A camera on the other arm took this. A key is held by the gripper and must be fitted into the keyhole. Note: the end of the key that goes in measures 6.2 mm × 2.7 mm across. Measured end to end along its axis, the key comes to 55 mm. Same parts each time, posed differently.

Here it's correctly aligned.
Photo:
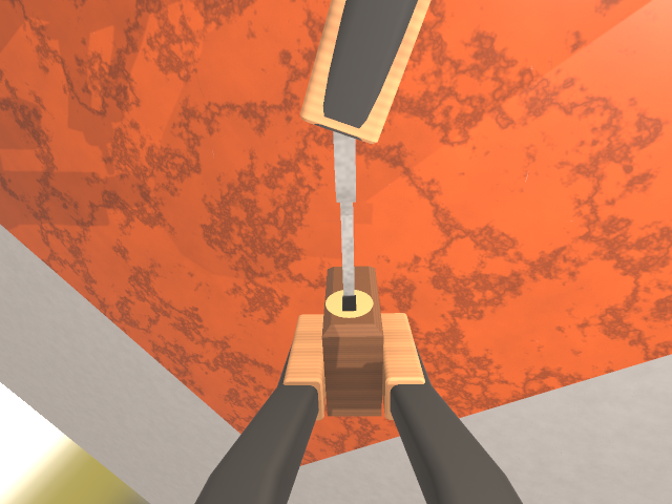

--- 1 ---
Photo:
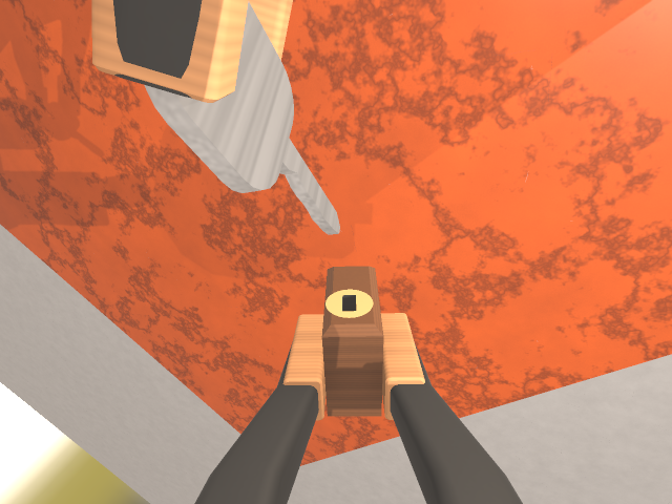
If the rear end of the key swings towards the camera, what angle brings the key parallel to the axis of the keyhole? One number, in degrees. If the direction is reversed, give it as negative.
-29
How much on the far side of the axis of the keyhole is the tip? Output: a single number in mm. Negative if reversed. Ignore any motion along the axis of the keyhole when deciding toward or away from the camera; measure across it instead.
1.2
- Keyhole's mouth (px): (349, 303)
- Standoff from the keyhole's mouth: 20.0 mm

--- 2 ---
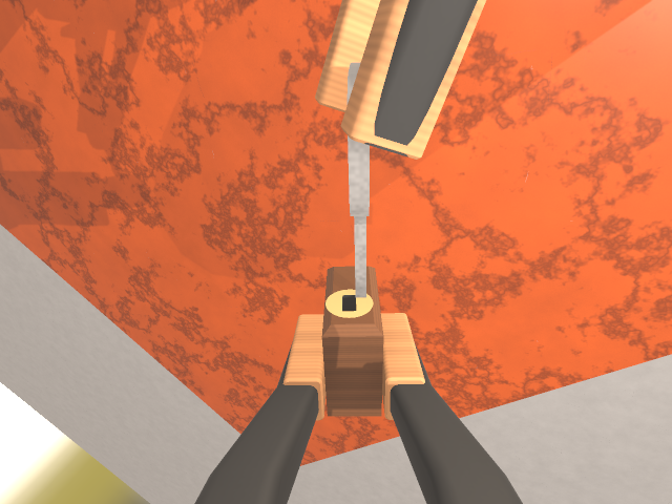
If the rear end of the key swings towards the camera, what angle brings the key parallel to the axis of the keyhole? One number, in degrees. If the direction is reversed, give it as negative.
-4
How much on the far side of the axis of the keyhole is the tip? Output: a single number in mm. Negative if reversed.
3.0
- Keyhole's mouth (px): (349, 303)
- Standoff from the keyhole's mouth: 0.2 mm

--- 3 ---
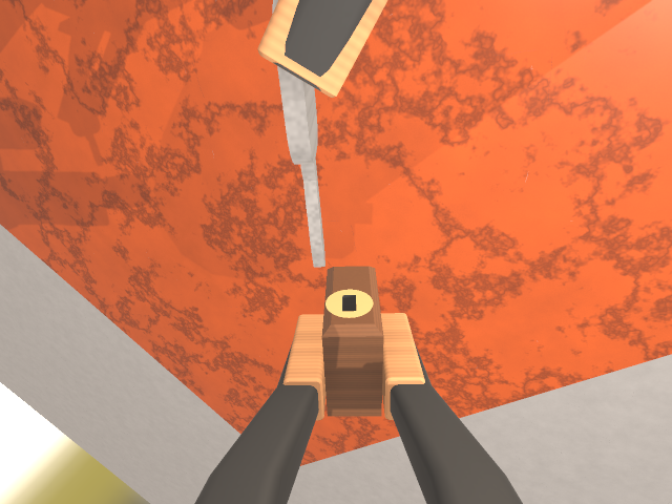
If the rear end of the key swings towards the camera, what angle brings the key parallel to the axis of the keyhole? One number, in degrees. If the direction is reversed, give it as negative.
-1
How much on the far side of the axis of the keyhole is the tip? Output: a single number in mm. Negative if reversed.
0.4
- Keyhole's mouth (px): (349, 303)
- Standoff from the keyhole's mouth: 11.5 mm
